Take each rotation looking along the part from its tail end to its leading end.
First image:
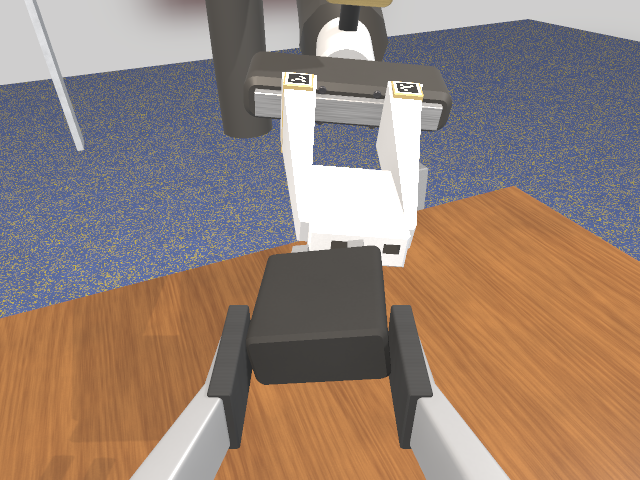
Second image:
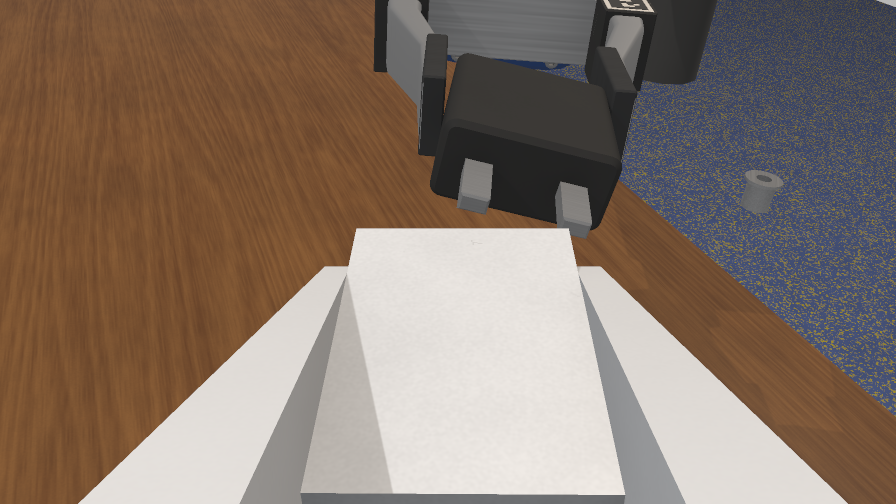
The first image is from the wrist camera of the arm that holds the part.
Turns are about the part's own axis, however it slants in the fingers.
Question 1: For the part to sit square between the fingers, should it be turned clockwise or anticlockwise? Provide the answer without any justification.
Clockwise
